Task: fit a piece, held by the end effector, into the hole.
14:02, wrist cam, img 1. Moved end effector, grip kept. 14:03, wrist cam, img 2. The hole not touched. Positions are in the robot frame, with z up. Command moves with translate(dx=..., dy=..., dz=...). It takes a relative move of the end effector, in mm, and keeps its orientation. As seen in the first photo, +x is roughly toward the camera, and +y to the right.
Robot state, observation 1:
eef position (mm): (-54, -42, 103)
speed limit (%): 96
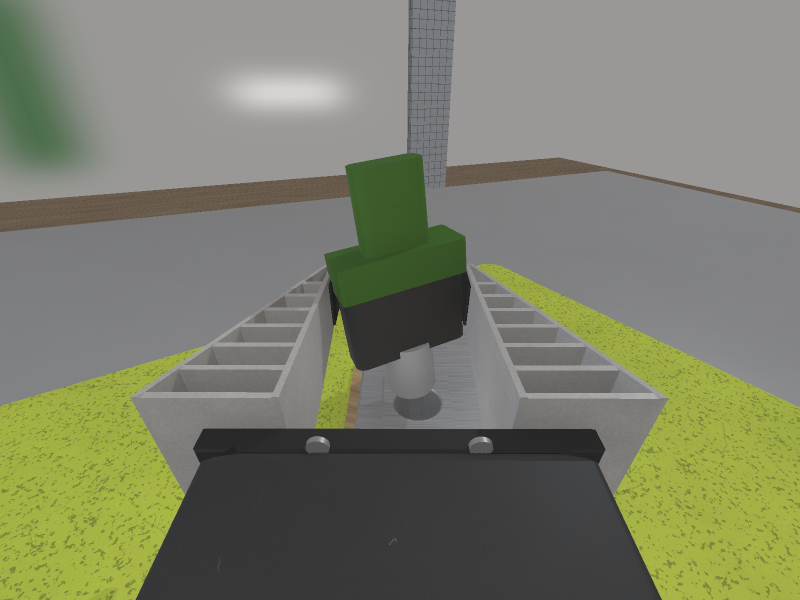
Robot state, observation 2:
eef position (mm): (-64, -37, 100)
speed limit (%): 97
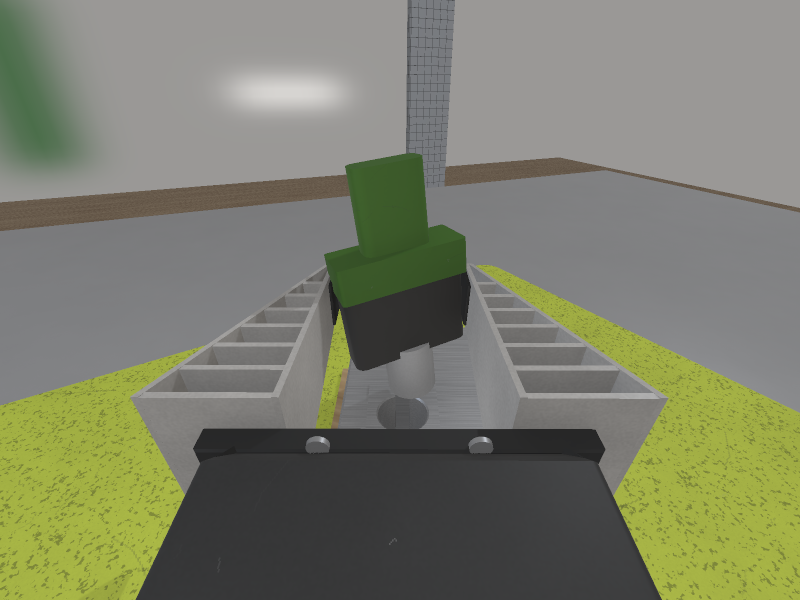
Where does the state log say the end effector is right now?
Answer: (-64, -37, 100)
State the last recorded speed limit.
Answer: 97%
